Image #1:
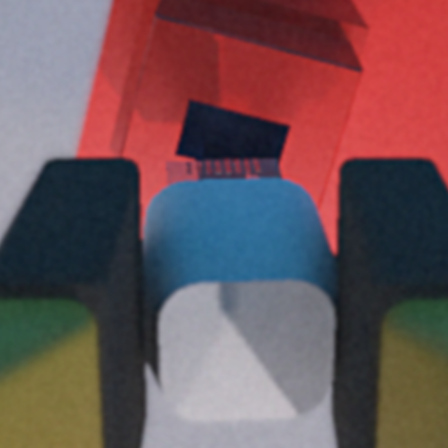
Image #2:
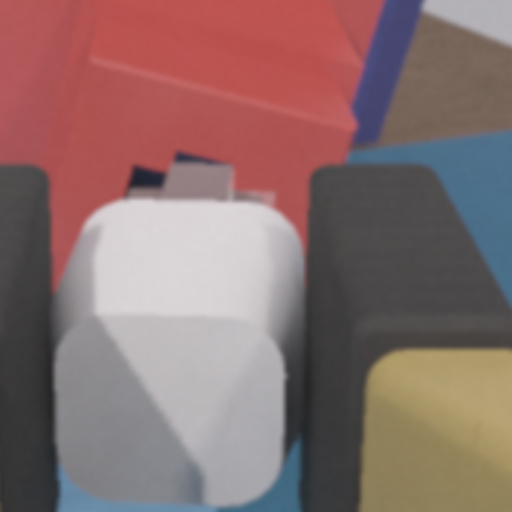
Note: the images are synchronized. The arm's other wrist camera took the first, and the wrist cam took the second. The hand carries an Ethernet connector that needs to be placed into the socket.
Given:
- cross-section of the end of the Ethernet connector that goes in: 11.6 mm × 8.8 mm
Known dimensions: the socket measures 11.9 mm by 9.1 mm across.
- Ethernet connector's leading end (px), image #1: (221, 188)
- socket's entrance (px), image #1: (232, 140)
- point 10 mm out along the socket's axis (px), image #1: (231, 168)
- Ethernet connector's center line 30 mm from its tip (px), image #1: (243, 330)
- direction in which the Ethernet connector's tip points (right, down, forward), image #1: [-0.07, -0.36, 0.93]
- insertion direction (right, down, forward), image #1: [0.00, -0.32, 0.95]
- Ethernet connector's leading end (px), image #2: (201, 228)
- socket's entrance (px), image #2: (188, 216)
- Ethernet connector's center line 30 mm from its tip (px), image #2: (173, 386)
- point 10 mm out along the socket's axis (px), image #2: (188, 258)
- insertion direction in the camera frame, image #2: [0.00, -0.32, 0.95]
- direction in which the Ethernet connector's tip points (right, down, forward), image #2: [0.07, -0.29, 0.96]
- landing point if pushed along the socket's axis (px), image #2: (200, 190)
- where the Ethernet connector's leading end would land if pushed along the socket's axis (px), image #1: (223, 160)

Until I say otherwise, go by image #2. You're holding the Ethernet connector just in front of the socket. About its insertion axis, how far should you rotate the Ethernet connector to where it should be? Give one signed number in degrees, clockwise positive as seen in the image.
+15°

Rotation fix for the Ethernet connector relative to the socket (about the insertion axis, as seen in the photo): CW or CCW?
CW

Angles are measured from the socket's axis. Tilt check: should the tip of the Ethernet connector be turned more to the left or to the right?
left

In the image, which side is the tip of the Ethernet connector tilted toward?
Right

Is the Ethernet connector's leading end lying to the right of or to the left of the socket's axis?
right

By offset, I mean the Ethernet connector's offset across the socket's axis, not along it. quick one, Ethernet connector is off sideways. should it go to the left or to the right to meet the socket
to the left

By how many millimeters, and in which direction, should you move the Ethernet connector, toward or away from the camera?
2.4 mm away from the camera

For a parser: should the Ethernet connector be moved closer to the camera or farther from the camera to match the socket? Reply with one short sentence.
It should be moved farther from the camera.

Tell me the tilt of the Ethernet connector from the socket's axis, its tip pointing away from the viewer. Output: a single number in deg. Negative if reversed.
2
